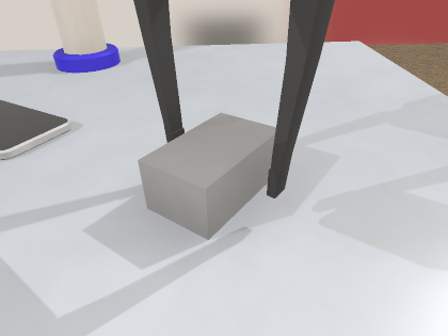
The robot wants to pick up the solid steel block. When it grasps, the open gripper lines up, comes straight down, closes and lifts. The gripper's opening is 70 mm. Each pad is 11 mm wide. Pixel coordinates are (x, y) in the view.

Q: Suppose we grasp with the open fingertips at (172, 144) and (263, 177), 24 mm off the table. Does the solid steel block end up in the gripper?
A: Yes
